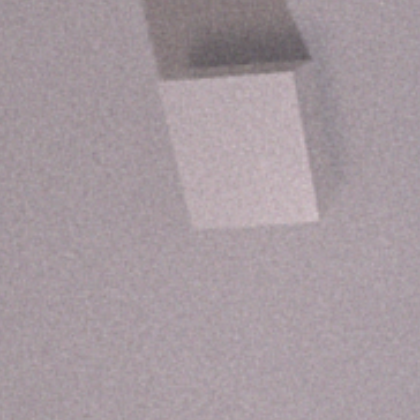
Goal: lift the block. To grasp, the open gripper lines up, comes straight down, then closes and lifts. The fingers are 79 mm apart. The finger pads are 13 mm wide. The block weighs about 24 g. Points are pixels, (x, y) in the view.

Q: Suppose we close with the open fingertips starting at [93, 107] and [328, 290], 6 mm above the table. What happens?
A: It slips out as the fingers close.
